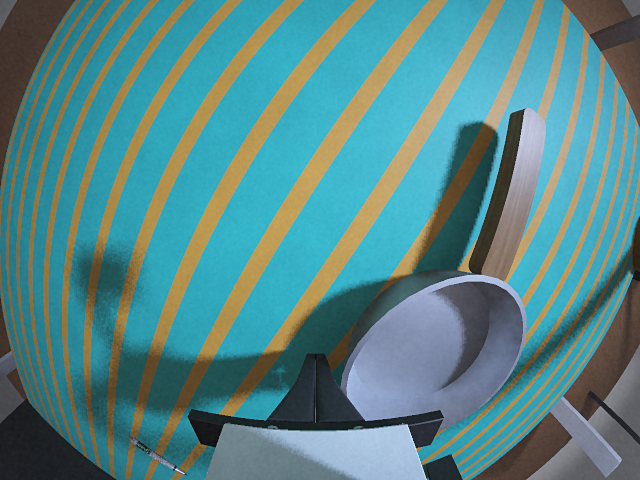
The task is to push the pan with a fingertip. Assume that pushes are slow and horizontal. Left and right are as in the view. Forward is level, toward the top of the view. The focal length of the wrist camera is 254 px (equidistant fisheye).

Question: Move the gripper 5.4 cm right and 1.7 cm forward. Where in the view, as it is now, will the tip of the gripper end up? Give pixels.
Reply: [401, 329]

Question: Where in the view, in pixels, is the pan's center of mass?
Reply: [438, 342]

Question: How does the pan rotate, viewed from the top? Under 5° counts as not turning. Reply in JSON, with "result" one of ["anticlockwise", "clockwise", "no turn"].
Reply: {"result": "clockwise"}

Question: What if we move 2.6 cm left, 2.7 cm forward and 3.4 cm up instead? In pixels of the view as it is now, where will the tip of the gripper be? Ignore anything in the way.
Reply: [259, 351]
